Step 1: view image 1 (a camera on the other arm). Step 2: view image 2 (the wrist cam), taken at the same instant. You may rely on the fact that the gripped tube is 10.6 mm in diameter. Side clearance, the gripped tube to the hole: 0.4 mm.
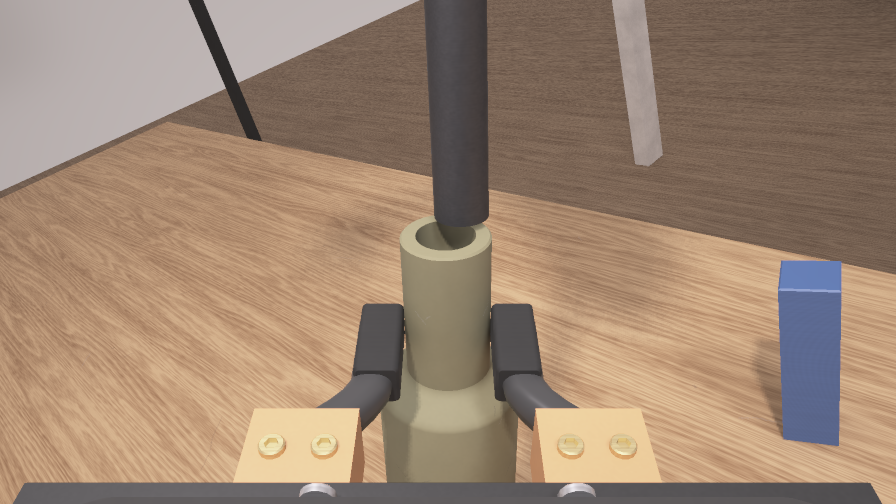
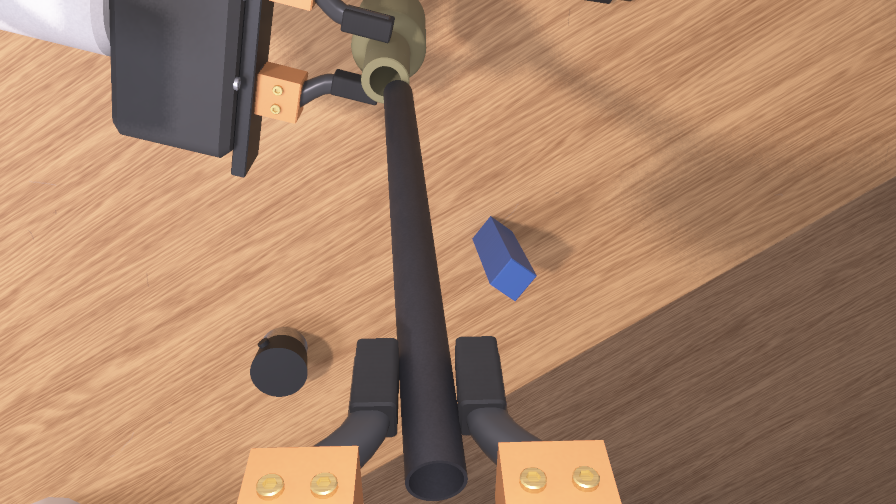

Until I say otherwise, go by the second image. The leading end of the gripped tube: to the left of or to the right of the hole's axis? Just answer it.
right
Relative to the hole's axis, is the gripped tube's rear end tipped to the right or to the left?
right
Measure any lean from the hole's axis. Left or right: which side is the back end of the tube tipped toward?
Right
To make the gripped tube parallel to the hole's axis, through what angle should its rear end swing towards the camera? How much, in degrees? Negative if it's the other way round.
-0.6
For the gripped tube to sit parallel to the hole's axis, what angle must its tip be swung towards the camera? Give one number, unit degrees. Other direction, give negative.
0.6
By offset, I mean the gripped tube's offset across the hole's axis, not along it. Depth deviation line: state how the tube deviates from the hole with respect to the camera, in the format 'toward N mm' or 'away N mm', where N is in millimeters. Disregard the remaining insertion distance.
away 4 mm
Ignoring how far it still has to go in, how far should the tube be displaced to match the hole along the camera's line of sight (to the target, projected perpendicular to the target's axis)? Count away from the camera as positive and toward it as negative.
-4 mm
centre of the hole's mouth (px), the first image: (445, 235)
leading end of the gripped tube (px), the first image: (461, 215)
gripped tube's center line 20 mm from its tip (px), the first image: (458, 114)
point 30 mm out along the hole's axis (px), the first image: (442, 78)
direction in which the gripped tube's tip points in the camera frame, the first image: [0.04, 0.89, 0.46]
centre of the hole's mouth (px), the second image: (385, 81)
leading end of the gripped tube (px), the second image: (398, 93)
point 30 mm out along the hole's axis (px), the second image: (381, 115)
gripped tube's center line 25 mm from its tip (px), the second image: (400, 122)
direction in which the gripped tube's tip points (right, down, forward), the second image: [-0.09, -0.57, 0.82]
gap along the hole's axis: 1 mm
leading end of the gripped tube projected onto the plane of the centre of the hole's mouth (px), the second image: (398, 92)
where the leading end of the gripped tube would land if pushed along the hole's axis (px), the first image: (461, 221)
